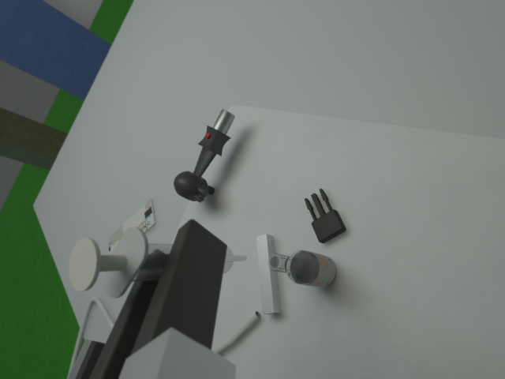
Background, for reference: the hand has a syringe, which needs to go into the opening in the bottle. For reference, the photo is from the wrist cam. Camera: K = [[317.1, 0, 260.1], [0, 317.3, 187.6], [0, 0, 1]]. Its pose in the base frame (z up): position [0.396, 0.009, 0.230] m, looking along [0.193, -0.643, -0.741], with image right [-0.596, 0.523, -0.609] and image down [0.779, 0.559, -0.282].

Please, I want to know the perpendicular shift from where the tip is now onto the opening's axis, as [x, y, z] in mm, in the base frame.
[-3.1, 2.6, 0.0]
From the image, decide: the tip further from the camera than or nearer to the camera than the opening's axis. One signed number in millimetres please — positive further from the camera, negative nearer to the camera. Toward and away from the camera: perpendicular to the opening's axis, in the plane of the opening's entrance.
3.9
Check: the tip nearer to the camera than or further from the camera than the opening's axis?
Further
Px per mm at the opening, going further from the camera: 1.3
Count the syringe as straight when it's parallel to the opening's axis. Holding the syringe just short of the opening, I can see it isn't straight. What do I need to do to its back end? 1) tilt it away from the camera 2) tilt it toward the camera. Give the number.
1
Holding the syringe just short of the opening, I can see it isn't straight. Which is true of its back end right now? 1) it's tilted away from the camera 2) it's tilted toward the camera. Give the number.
2
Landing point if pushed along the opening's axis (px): (269, 262)
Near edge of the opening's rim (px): (279, 262)
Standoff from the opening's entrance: 23.8 mm
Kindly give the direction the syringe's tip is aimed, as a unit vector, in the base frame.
[-0.05, -0.14, -0.99]
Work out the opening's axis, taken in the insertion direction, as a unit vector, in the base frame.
[0.00, 0.00, -1.00]
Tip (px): (245, 258)
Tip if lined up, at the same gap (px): (250, 257)
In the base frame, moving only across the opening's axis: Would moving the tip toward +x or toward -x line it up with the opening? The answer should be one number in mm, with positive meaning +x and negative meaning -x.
-3.1
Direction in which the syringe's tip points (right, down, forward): [0.56, 0.16, 0.82]
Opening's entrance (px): (274, 261)
